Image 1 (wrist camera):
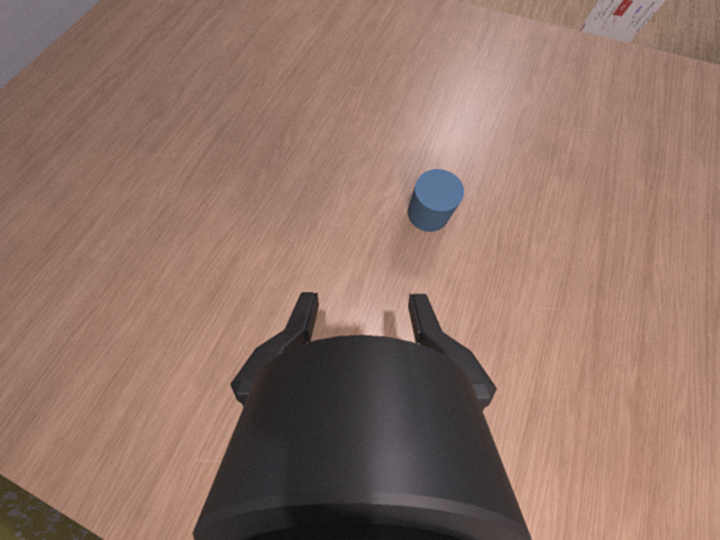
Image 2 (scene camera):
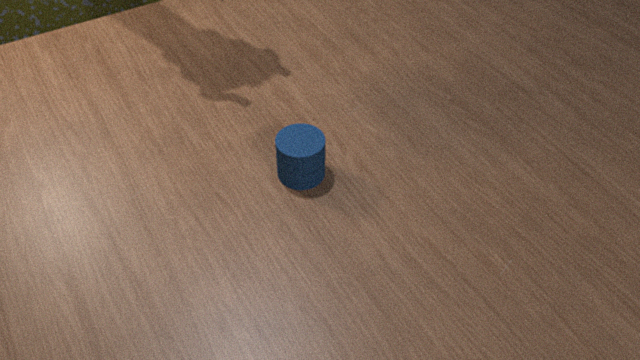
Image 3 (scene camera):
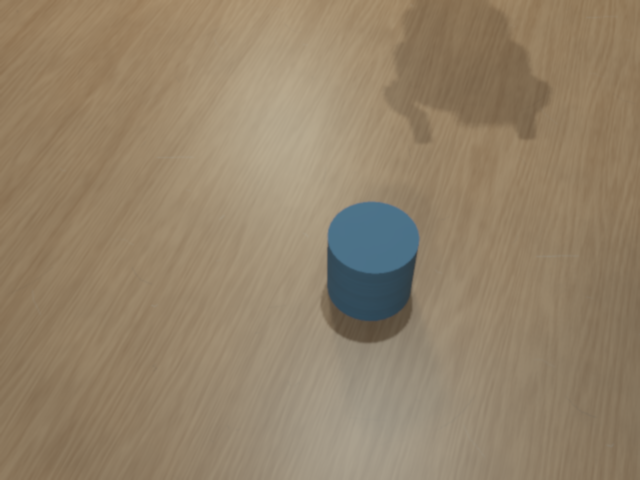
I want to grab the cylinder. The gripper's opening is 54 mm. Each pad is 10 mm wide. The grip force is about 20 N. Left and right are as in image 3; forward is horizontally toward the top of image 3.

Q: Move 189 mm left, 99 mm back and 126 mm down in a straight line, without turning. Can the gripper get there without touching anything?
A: Yes
